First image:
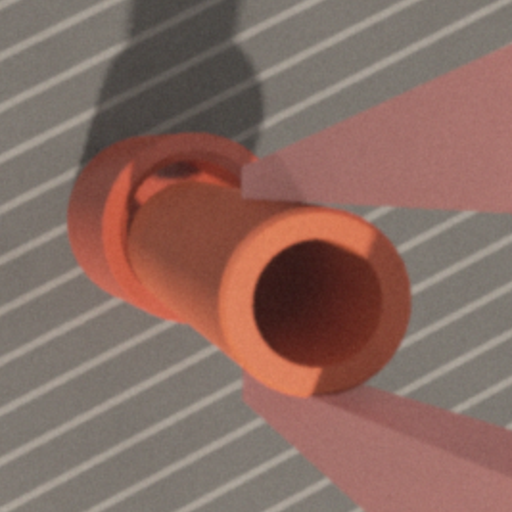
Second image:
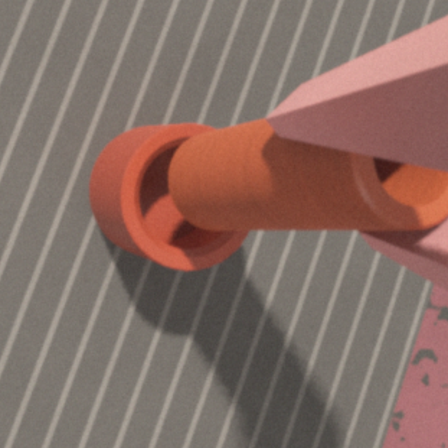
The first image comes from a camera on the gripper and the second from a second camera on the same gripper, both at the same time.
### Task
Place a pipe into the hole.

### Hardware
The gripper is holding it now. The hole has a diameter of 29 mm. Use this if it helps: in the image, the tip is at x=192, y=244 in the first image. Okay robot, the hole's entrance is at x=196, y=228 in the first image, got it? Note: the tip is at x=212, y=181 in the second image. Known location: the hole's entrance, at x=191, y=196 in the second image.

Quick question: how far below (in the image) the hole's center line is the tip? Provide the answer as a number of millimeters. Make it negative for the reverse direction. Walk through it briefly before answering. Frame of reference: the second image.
Tip at x=212, y=181, hole at x=191, y=196
Gap along the axis ≈ 10.7 mm
Pushed straight in, it lands at x=197, y=179
Its miss has a component of 18.1 px toward the top of the picture
Scale that way ≈ 3.66 px/mm
Offset = 18.1 / 3.66 = 4.9 mm
Final answer: -4.9
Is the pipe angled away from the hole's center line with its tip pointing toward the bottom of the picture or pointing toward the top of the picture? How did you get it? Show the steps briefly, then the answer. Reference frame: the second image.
Tip at x=212, y=181
50 mm back along its center line: x=322, y=168
If it were straight, that would be at x=307, y=191
The difference has a component of 25.0 px toward the top of the picture
At about 4.84 px/mm, that's 25.0 / 4.84 = 5.2 mm
Its back end leans asin(5.2 / 50) = 6° that way, so its tip points toward the bottom of the picture
Final answer: Down
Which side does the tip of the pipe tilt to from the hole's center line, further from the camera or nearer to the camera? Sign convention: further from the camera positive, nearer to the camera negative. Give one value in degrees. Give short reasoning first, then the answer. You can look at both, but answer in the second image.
If it were straight, the pipe would be seen about 23° from end-on
It's seen about 27° from end-on
Its back end leans 27 - 23 = 4° further from the camera, so its tip points nearer to the camera
Final answer: -4
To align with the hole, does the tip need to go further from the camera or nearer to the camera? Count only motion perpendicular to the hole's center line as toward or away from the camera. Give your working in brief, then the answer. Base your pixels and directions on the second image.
The second image: tip at x=212, y=181, hole at x=191, y=196
The first image: tip at x=192, y=244, hole at x=196, y=228
Let g be the gap along the axis, d the offset away from the second image's camera, and s the offset downward in the second image
s ≈ -5.0 mm
In the second image it looks 4.9 mm out along the axis: 0.37 g + 0.93 d + 0.03 s = 4.9
In the first image it looks -0.2 mm out along the axis: 0.33 g - 0.74 d + 0.59 s = -0.2
Solving: g = 10.8 mm, d = 1.1 mm
Final answer: Nearer
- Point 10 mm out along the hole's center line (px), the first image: x=212, y=232
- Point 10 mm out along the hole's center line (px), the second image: x=205, y=199
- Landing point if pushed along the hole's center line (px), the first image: x=175, y=240
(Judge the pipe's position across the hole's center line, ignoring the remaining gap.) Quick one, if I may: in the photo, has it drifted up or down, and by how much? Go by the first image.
Down, 3.3 mm
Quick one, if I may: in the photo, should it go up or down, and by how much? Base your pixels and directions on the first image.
Up, 3.3 mm
